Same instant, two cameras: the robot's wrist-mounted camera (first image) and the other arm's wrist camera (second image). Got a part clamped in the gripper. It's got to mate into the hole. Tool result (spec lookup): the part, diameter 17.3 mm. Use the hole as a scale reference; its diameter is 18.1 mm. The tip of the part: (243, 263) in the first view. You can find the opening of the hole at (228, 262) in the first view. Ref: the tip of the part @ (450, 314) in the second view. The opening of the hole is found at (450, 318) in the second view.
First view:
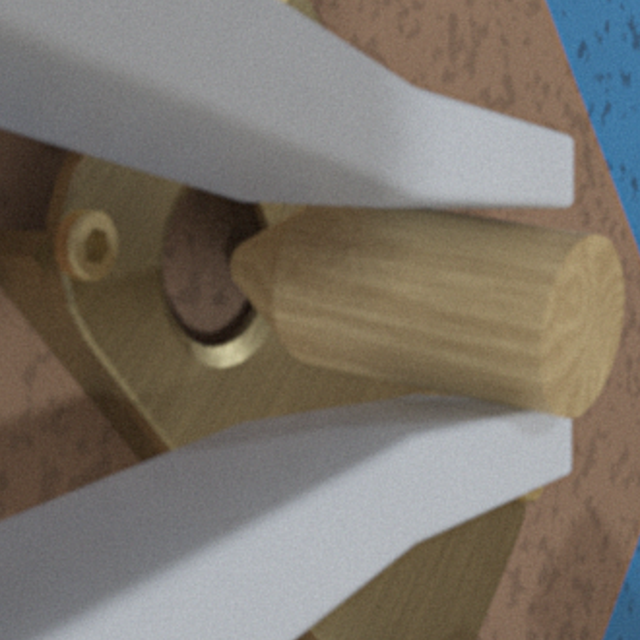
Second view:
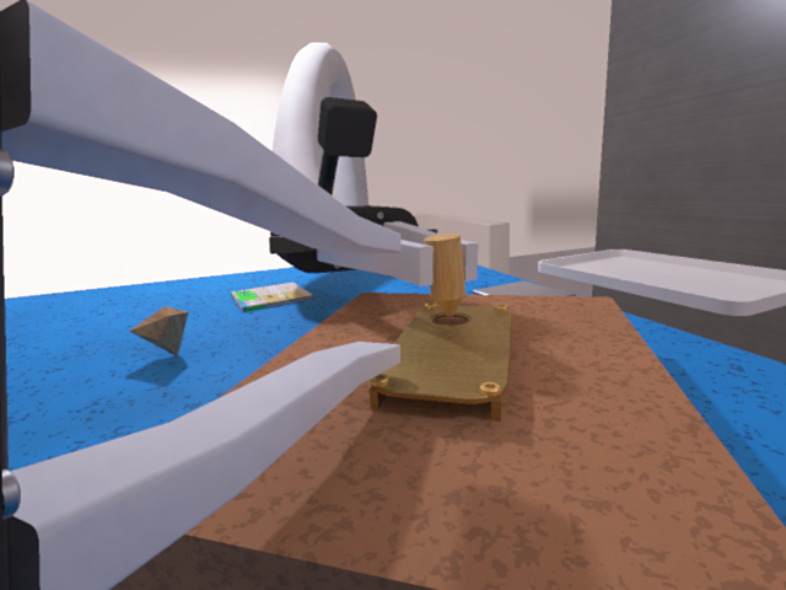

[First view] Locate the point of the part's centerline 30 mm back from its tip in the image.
(495, 310)

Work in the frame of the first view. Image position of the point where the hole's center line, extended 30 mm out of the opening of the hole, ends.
(481, 281)

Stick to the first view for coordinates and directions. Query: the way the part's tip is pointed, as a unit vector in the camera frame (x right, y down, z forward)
[-0.88, -0.16, 0.44]

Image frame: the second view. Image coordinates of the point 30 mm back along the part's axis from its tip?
(444, 256)

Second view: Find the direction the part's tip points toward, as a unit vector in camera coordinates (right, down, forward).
[0.14, 0.95, 0.28]

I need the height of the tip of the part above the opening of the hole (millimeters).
1.9 mm

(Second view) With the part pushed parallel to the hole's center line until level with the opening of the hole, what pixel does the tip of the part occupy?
(450, 318)

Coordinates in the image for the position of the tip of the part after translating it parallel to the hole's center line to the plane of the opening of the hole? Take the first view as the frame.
(228, 262)

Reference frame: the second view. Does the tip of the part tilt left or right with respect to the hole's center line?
Right

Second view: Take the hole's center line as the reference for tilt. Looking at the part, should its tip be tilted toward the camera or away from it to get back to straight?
toward

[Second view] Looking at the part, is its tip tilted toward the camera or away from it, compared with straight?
away

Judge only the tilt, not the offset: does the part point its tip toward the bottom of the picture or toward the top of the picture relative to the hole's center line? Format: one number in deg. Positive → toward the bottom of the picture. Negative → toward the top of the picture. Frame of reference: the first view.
-5.0

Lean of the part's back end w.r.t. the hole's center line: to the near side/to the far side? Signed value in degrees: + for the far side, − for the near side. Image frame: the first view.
-0.3

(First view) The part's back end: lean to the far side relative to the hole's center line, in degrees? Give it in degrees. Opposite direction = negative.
-0.3
